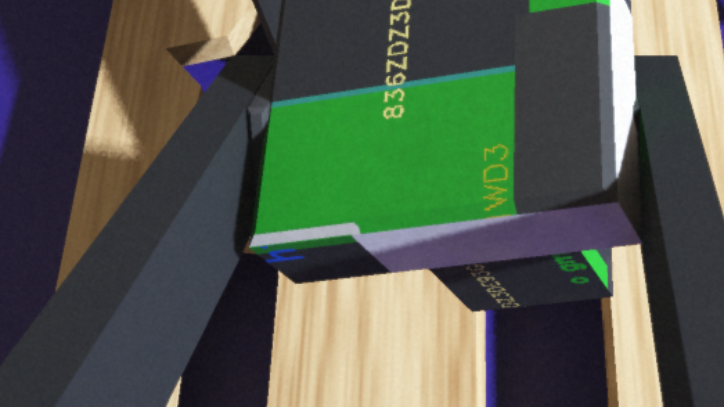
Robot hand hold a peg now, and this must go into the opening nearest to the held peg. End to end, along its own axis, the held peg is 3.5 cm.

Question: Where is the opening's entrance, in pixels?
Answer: (544, 326)
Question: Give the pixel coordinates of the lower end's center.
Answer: (541, 203)
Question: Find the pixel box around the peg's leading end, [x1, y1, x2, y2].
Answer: [471, 102, 613, 311]
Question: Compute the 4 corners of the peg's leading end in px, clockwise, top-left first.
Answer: (477, 120), (606, 102), (613, 296), (471, 311)
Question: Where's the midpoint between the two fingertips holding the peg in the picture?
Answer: (457, 106)
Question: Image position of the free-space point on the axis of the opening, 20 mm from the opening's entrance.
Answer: (543, 264)
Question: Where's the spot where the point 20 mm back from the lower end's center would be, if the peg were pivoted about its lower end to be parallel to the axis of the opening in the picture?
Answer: (539, 111)
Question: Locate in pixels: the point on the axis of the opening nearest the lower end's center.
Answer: (542, 203)
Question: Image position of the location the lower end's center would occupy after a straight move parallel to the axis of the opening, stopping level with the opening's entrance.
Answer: (543, 326)
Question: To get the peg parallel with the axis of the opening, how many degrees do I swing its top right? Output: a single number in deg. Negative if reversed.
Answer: 16
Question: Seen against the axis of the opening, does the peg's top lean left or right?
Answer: Left
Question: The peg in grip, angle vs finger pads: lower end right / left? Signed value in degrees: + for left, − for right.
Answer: -16
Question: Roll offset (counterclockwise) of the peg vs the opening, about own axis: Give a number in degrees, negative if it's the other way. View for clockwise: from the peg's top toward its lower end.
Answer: -3
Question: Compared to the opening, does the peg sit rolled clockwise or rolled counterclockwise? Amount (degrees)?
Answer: 3° clockwise
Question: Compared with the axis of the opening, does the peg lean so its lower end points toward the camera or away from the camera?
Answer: Away
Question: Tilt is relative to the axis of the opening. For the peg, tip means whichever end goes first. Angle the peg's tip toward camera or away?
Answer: toward
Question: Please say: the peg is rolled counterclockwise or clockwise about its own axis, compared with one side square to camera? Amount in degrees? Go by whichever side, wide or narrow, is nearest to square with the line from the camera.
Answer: 32° clockwise
